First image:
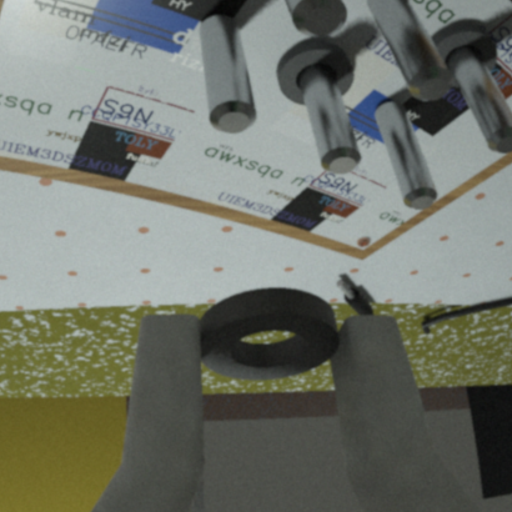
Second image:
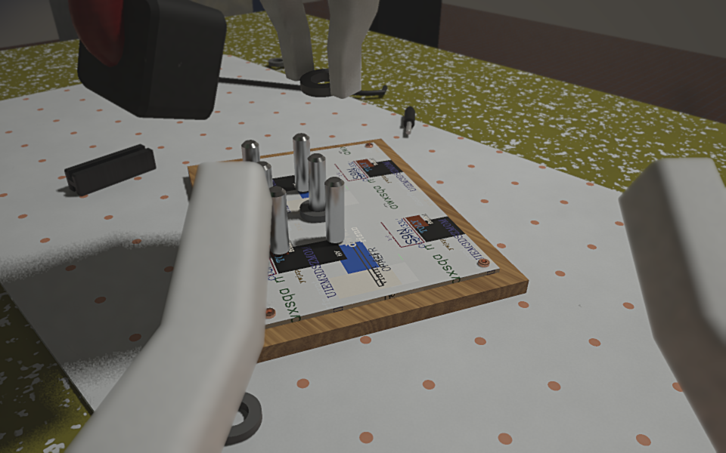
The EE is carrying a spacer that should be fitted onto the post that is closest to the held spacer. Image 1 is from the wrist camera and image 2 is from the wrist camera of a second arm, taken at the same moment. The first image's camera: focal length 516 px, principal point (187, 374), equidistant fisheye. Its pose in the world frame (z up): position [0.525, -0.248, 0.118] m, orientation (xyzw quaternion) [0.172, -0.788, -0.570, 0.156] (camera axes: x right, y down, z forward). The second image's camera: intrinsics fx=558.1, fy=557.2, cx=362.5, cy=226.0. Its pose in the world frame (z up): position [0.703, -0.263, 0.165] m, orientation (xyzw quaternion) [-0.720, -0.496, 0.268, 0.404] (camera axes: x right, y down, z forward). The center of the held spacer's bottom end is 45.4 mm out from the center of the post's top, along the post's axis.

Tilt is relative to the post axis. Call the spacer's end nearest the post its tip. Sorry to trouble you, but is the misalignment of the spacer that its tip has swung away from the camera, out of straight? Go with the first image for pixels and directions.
Yes
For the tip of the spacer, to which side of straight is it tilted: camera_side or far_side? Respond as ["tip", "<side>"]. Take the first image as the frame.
["tip", "far_side"]
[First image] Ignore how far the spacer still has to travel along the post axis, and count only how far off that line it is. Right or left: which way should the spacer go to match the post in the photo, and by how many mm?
Left, 1 mm
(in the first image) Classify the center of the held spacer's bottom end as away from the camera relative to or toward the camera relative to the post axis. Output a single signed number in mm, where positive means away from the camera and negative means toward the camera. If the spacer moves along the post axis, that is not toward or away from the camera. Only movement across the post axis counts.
-5
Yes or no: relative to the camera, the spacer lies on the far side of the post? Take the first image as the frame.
No
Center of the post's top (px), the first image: (233, 123)
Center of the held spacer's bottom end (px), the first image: (266, 325)
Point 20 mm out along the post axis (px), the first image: (245, 203)
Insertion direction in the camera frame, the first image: [-0.05, -0.95, 0.30]
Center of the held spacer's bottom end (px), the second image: (324, 87)
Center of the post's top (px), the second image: (334, 179)
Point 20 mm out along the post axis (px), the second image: (333, 140)
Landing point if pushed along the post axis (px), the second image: (326, 183)
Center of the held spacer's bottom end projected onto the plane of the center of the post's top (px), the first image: (236, 104)
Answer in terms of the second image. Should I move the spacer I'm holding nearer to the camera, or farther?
I should move it farther.
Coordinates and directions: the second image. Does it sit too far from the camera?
No.
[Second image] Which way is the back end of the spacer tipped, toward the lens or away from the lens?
Toward the lens
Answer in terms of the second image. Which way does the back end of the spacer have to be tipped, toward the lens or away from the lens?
Away from the lens
